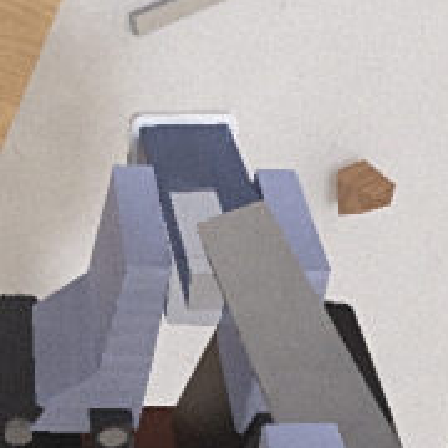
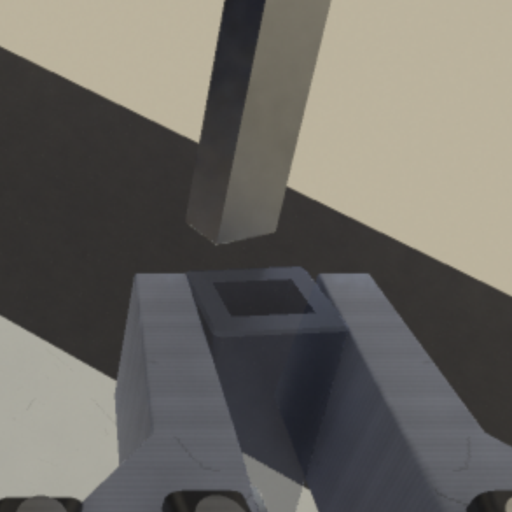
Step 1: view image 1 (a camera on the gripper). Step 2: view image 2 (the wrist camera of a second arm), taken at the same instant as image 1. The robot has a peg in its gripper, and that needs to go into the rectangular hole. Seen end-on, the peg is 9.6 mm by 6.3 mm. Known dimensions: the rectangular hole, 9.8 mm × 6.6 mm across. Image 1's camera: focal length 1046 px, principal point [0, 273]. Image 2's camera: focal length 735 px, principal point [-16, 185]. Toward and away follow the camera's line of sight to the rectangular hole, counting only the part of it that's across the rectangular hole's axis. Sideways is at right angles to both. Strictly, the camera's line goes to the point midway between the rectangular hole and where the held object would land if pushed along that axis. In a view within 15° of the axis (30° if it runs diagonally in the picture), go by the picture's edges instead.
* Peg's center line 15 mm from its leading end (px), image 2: [251, 123]
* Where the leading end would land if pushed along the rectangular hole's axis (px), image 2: [227, 242]

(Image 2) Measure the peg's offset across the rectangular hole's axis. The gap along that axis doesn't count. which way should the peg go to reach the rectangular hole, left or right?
right
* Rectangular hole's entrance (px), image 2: [262, 297]
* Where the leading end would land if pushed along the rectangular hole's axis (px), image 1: [231, 220]
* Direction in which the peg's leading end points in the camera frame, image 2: [-0.04, 0.90, 0.44]
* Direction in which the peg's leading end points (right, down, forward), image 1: [-0.05, -0.53, 0.85]
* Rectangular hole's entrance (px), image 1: [223, 291]
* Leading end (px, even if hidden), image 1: [234, 227]

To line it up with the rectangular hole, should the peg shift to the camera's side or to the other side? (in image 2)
the camera's side

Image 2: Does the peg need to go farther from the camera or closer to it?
Closer to the camera, by 11 mm.

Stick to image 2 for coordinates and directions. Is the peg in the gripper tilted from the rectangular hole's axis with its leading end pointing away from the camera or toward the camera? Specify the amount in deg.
3° toward

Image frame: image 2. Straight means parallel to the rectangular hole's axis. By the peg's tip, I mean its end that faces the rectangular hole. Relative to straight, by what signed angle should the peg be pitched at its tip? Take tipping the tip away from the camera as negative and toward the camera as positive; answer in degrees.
-3°
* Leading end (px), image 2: [229, 230]

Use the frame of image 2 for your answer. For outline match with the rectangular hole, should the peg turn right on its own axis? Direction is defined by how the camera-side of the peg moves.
No
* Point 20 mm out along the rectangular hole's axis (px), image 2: [295, 143]
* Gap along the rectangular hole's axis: 2 mm

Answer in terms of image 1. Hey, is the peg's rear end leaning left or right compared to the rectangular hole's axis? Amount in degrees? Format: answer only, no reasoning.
3° right
